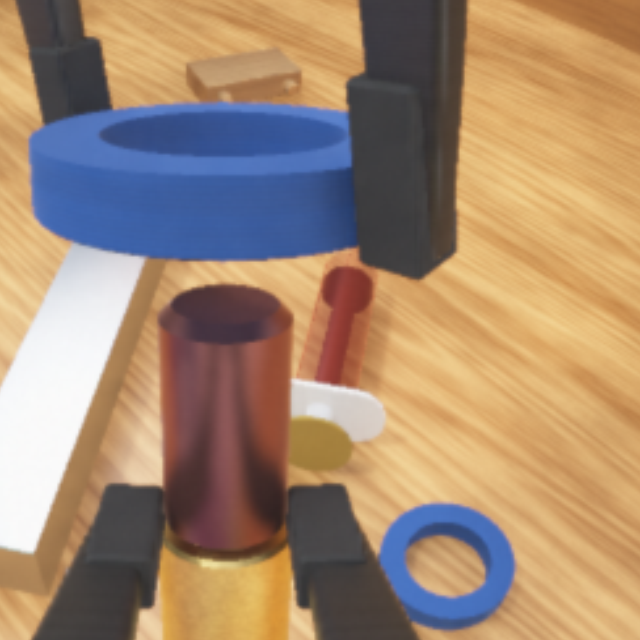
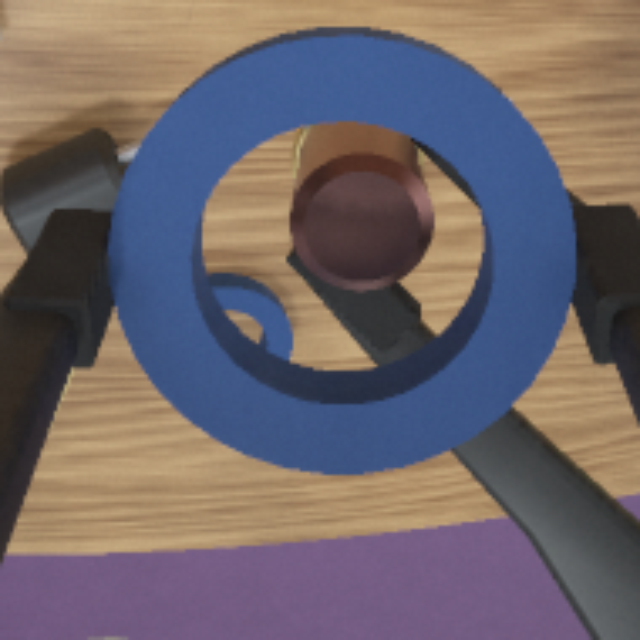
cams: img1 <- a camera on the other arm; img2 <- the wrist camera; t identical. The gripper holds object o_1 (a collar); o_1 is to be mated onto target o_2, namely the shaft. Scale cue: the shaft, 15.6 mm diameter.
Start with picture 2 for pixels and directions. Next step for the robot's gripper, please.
It's lined up and straight, so slide it straight on.
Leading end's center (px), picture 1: (223, 201)
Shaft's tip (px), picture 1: (225, 302)
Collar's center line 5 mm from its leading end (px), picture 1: (223, 157)
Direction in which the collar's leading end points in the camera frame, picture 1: [0.00, 0.94, 0.35]
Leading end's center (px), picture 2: (342, 243)
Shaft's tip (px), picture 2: (362, 227)
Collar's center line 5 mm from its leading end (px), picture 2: (342, 259)
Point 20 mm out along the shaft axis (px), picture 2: (366, 291)
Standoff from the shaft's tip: 11 mm
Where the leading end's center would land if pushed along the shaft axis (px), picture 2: (342, 211)
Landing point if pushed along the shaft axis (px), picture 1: (223, 294)
